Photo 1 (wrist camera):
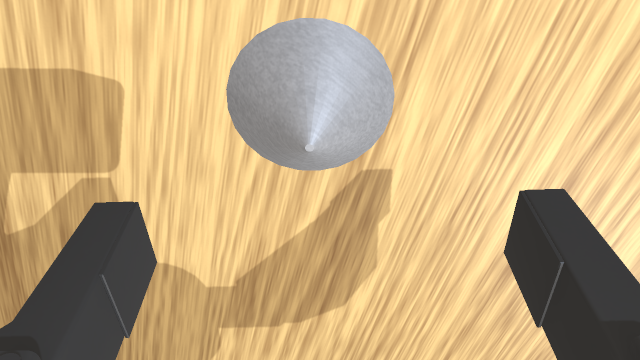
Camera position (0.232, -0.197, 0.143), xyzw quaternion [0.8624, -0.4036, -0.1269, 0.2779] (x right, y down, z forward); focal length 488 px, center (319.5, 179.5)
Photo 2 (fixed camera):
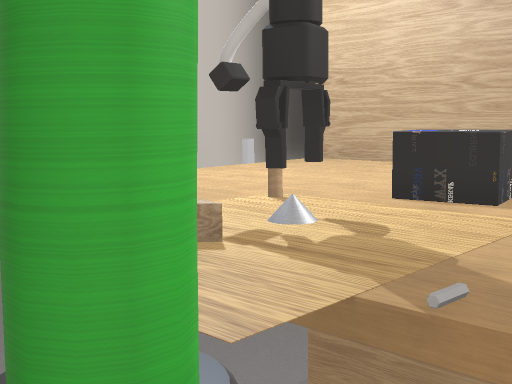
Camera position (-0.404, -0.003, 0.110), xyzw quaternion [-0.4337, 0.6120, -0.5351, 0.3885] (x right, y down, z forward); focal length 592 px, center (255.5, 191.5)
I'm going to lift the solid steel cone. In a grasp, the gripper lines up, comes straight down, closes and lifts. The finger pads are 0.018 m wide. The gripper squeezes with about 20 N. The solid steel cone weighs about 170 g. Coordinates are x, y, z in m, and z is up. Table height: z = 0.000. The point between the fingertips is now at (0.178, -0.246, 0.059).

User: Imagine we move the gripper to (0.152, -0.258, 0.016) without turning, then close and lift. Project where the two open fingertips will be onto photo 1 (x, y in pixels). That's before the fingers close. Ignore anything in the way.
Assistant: (181, 207) and (428, 200)

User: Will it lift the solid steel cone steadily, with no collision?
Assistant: No.
